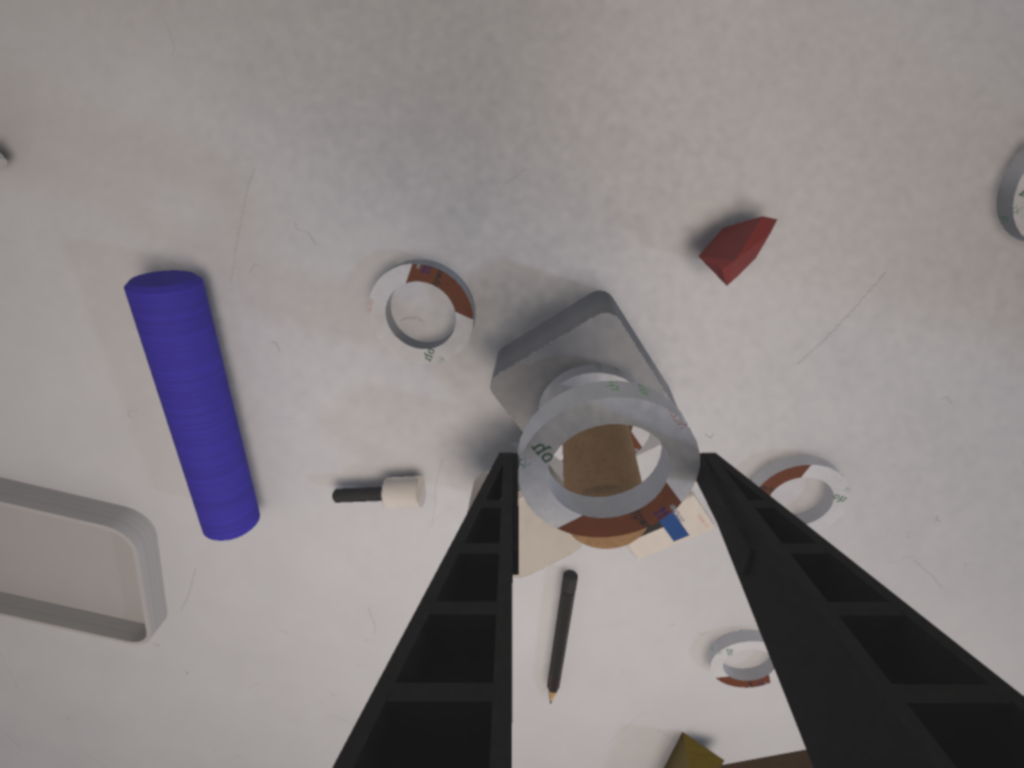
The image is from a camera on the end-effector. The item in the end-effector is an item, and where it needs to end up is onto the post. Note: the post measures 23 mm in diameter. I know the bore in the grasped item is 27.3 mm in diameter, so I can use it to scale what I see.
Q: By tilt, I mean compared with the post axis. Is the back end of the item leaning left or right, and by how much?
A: Right, 4°
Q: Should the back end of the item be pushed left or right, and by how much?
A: Left, 4°
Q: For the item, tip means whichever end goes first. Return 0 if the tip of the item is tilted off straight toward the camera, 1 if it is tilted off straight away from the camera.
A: 0
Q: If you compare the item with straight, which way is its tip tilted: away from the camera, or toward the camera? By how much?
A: Toward the camera, 3 degrees
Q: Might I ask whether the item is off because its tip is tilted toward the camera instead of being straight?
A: Yes
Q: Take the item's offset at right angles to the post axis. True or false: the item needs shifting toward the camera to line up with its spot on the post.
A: False
